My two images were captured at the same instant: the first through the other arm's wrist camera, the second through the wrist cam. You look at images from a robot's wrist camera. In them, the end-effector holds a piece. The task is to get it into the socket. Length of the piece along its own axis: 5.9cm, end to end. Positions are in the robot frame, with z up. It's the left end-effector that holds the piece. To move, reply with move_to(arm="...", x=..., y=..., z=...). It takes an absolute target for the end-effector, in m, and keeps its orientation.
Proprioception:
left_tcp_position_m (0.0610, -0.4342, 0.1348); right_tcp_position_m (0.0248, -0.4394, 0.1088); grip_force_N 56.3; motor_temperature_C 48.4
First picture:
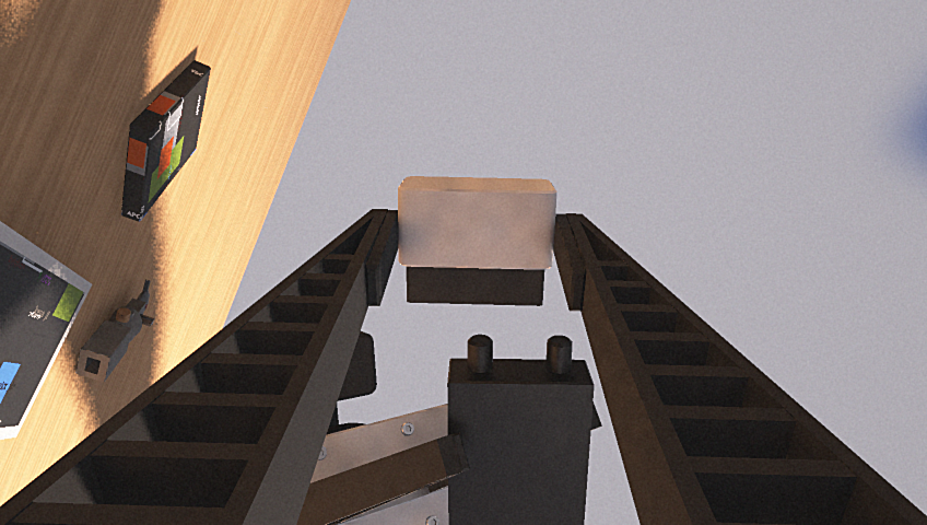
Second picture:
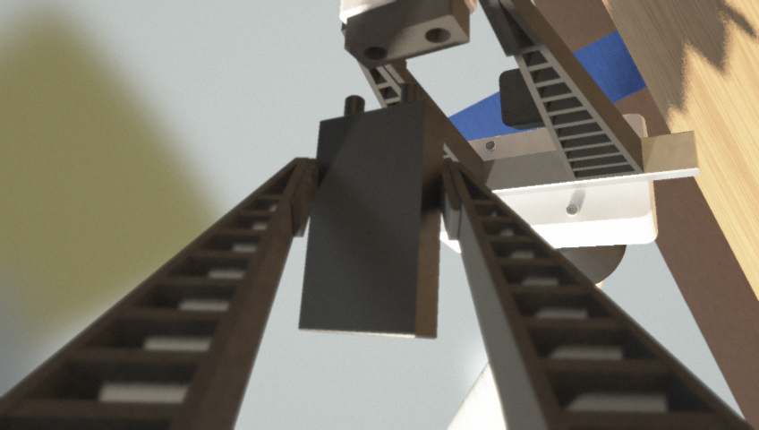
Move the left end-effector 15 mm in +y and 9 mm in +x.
move_to(arm="left", x=0.0700, y=-0.4192, z=0.1348)
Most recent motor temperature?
48.4 C
